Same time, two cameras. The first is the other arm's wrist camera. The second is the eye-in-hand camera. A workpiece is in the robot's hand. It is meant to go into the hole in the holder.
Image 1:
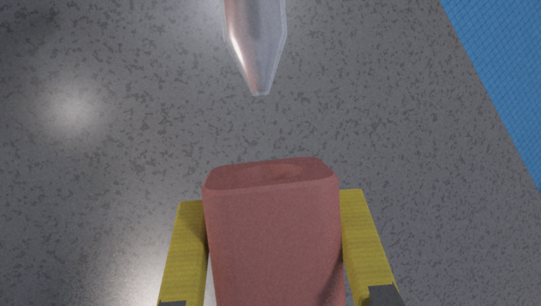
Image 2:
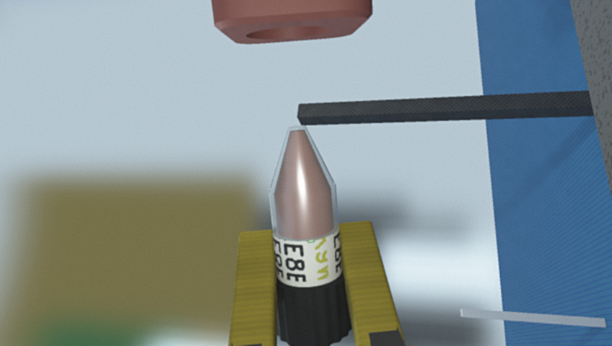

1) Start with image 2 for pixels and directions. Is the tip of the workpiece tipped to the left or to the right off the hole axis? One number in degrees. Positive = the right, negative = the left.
0.0
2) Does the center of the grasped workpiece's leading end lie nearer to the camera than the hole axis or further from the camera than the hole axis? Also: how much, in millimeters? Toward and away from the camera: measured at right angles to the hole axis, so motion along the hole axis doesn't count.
0.0 mm
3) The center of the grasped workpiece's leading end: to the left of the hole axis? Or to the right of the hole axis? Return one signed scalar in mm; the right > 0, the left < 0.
0.0
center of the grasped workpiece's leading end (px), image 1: (261, 95)
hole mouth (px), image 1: (268, 171)
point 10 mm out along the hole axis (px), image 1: (264, 129)
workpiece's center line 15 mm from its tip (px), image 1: (254, 26)
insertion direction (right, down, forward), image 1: [0.09, 0.98, 0.19]
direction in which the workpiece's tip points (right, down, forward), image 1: [0.09, 0.98, 0.19]
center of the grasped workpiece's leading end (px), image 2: (296, 126)
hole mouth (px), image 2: (288, 33)
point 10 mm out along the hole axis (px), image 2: (293, 86)
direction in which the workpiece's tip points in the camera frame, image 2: [-0.08, -0.97, -0.21]
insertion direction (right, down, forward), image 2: [-0.08, -0.97, -0.21]
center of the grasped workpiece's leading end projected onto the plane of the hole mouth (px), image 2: (288, 33)
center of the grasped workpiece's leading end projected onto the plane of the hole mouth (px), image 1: (268, 171)
